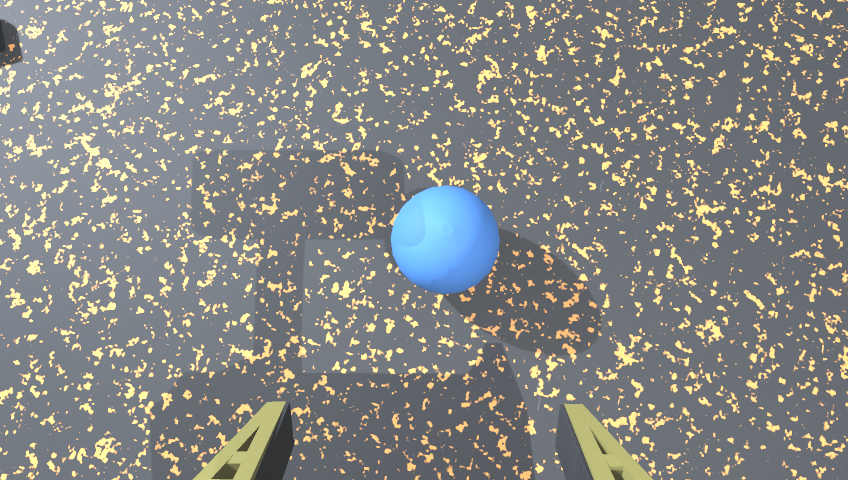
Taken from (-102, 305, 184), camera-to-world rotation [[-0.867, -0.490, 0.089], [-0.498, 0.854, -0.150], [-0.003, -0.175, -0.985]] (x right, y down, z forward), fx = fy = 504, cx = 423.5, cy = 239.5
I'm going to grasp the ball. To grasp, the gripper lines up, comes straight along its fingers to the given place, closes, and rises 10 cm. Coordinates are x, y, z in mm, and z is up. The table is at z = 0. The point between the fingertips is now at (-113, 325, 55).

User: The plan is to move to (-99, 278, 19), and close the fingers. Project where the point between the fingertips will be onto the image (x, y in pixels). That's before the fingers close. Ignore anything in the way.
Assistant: (458, 251)

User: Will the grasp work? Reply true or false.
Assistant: true

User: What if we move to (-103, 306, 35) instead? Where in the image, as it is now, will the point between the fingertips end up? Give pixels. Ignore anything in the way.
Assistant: (426, 334)

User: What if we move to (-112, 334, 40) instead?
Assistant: (405, 440)

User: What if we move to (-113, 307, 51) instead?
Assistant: (460, 356)

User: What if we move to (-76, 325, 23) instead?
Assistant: (321, 343)

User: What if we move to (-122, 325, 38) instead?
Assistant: (450, 428)

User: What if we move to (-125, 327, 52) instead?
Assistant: (460, 453)
